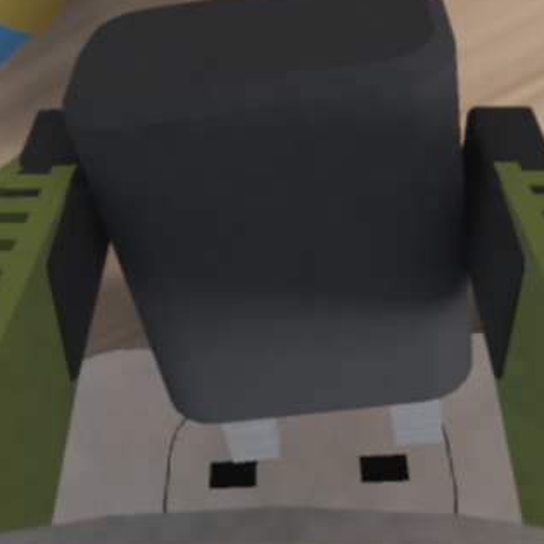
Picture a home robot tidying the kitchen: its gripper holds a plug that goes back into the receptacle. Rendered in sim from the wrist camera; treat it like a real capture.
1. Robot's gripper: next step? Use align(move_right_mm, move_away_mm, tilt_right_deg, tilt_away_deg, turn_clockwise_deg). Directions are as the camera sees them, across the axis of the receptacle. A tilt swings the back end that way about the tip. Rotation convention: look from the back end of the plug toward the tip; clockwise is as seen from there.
align(-4.3, 2.8, 5, 0, 0)

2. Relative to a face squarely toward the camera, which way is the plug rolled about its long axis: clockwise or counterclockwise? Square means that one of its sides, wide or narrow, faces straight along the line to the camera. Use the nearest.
clockwise

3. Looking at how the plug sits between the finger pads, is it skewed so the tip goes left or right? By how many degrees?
right, 9 deg

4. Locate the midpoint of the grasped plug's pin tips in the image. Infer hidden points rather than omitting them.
[337, 442]

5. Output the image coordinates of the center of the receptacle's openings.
[308, 471]

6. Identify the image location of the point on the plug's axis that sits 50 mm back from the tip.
[274, 143]

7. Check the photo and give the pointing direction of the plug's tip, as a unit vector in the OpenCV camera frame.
[0.17, 0.77, 0.62]

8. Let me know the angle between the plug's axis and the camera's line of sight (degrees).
37 deg

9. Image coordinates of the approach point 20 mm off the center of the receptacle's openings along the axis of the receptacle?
[300, 380]

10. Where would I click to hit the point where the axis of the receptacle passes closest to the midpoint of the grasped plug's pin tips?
[304, 427]

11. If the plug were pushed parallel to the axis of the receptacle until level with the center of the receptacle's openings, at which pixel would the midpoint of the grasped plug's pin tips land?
[339, 486]
